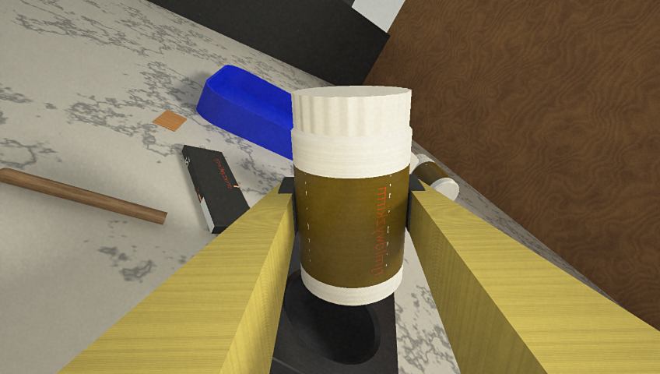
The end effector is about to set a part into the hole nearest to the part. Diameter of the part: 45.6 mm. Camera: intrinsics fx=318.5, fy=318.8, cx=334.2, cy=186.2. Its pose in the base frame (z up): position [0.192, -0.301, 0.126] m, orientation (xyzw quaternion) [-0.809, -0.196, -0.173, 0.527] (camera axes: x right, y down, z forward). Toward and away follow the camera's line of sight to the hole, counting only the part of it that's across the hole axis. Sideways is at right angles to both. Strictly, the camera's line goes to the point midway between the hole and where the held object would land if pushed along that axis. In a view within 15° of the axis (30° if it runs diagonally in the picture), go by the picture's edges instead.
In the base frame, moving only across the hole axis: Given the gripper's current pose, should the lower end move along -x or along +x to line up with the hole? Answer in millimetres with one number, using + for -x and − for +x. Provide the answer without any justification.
-1.2
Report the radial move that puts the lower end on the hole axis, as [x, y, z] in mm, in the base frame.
[1.2, -7.7, 0.0]
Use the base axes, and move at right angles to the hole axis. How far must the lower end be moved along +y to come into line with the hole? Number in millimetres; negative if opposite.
-7.7
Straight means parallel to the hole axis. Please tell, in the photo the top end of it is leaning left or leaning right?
left
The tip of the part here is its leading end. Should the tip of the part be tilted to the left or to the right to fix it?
The tip should be tilted to the left.
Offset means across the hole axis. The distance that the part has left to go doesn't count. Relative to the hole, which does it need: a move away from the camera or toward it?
toward
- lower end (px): (351, 273)
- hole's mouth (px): (333, 309)
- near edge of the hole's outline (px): (309, 342)
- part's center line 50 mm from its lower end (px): (351, 169)
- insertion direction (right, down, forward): [-0.49, 0.78, 0.38]
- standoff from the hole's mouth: 16.7 mm
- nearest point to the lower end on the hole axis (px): (352, 285)
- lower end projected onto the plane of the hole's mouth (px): (333, 296)
